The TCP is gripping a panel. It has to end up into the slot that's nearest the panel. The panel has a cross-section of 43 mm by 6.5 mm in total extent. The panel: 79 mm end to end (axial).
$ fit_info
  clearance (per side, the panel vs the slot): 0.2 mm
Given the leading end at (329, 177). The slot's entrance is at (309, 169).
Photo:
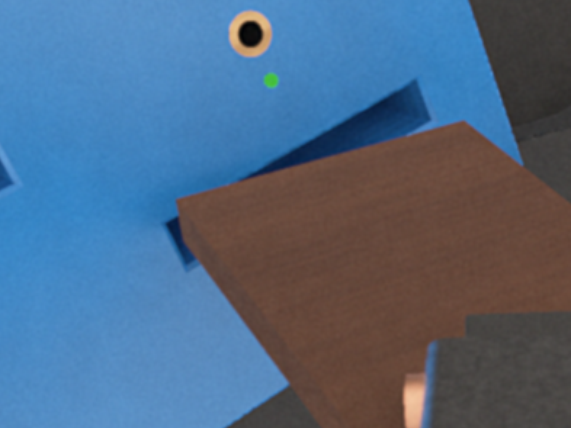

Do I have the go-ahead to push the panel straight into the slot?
No. Tilt the panel's tail end 14° toward the top of the picture, pivoting on its leading end. Roll it 11° anticlockwise, as seen from its tail end. Then slide it straight in.

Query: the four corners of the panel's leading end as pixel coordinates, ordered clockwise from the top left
(174, 198), (463, 119), (465, 158), (183, 240)

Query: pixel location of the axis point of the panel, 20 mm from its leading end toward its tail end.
(392, 240)

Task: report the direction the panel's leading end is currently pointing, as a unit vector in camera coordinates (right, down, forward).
[-0.55, -0.46, 0.70]

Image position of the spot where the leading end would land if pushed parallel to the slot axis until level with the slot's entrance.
(308, 169)

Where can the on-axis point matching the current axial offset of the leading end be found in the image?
(329, 177)
